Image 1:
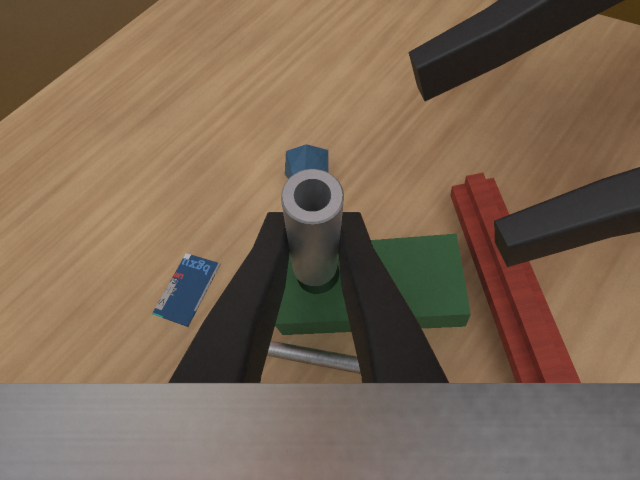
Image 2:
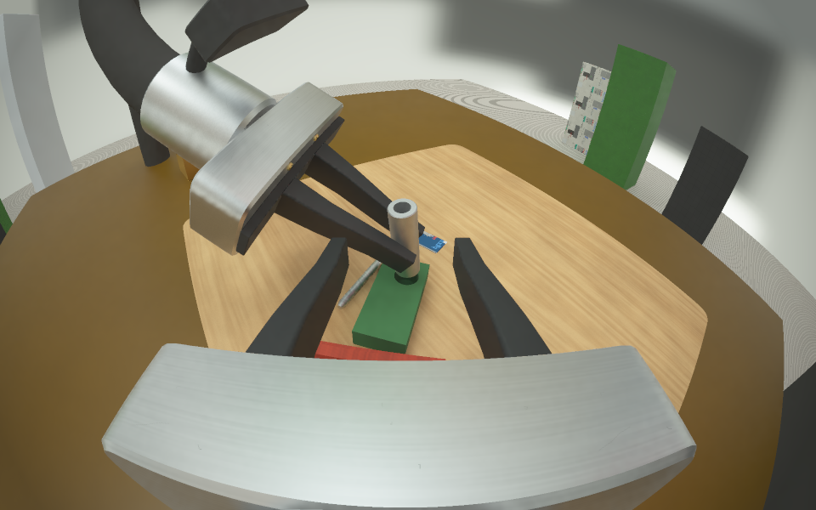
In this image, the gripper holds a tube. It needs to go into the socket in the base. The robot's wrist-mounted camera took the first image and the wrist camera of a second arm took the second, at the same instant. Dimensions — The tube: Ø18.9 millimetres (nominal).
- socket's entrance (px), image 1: [318, 273]
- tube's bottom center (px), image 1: [314, 264]
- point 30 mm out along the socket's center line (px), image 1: [305, 241]
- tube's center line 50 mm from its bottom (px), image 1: [312, 209]
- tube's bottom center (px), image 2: [407, 267]
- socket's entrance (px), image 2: [406, 276]
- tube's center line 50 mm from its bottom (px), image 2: [403, 218]
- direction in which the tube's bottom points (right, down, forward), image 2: [0.06, 0.65, 0.76]
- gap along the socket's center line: 8.9 mm
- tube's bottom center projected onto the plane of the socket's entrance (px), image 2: [406, 276]
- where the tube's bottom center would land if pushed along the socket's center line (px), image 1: [318, 273]
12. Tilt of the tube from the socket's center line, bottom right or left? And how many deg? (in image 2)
right, 7°
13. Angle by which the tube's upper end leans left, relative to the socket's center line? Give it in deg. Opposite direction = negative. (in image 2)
7
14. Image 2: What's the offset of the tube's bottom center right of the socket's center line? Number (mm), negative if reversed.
0.1
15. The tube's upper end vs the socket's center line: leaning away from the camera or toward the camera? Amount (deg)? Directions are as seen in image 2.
toward, 8°
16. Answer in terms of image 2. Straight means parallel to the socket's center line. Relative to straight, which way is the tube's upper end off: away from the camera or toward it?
Its upper end is off toward the camera.
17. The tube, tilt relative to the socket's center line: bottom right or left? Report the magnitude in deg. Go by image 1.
left, 7°
